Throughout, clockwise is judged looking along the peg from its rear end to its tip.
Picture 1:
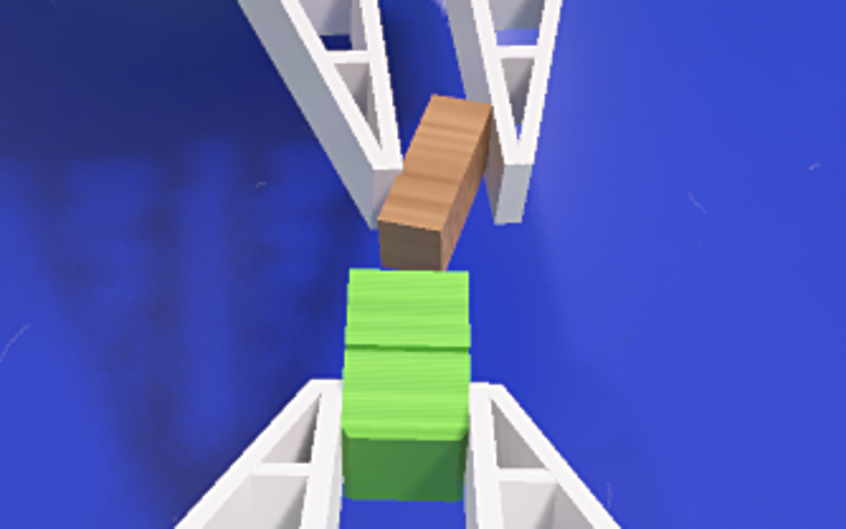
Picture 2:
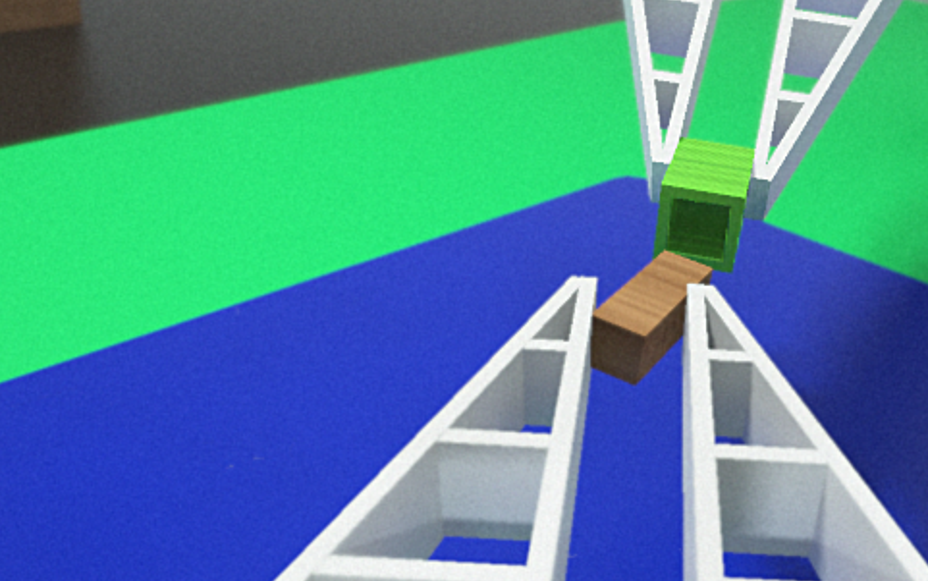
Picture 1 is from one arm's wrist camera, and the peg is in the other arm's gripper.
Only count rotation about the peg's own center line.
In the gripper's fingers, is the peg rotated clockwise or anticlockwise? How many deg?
Clockwise, 6.9°
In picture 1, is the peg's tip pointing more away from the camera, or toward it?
Toward
